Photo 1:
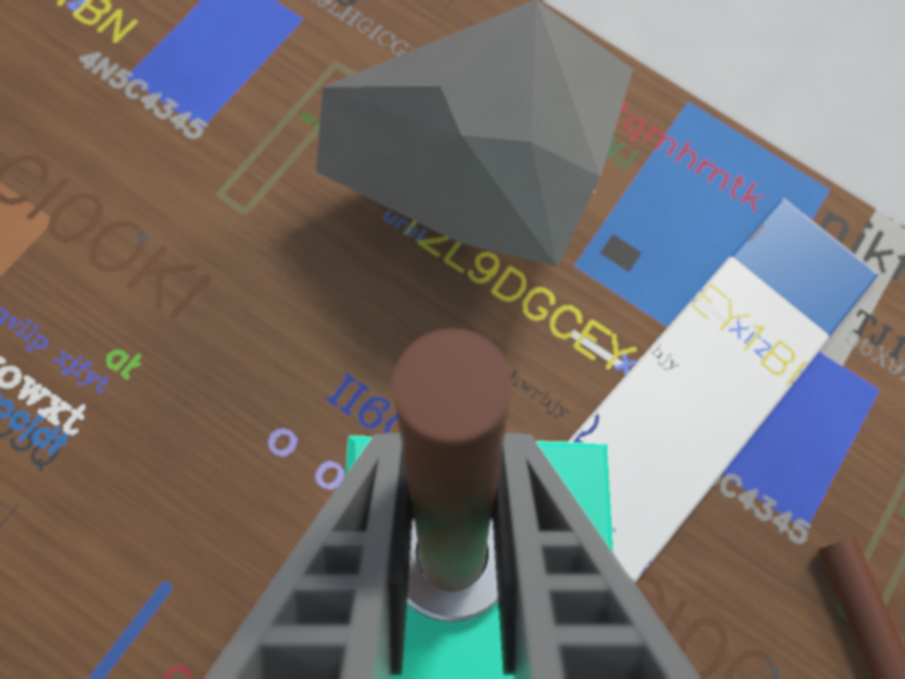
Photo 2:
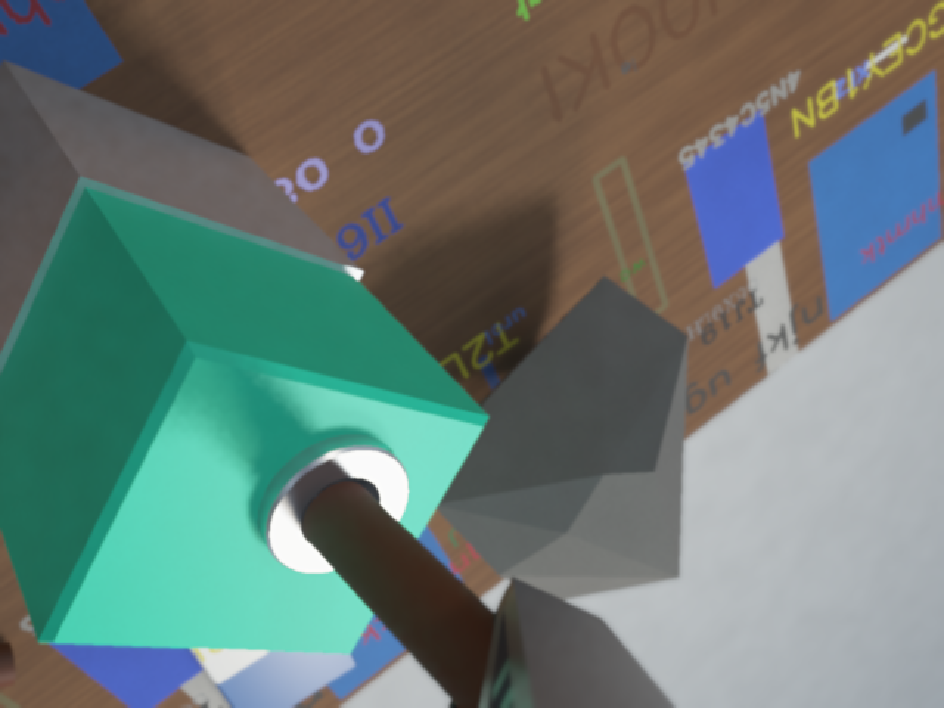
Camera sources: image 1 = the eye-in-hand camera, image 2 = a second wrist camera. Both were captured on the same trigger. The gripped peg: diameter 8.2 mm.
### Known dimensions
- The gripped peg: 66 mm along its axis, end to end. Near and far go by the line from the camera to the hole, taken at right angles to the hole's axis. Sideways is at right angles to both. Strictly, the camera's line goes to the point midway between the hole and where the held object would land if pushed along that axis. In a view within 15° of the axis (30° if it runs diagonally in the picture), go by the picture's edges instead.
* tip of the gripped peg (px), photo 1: [452, 559]
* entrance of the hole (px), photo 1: [452, 552]
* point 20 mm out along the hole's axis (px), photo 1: [473, 523]
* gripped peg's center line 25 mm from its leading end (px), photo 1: [452, 515]
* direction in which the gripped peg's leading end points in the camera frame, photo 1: [0.00, 0.38, 0.93]
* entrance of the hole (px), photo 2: [341, 513]
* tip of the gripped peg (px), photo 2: [336, 515]
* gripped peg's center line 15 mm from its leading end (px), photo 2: [412, 593]
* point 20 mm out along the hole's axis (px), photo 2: [430, 639]
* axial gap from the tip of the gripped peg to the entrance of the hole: 1 mm
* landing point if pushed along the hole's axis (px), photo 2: [334, 511]
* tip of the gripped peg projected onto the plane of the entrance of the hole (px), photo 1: [451, 560]
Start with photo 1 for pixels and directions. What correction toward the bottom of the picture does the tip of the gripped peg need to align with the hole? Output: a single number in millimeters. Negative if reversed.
-1
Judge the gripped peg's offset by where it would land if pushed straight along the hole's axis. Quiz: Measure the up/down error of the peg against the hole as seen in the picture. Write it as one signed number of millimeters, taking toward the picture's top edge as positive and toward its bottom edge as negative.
-1 mm
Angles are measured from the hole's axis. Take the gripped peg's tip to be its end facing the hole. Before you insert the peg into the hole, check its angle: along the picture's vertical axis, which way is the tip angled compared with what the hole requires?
Down
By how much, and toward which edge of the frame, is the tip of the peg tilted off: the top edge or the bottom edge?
2° toward the bottom edge
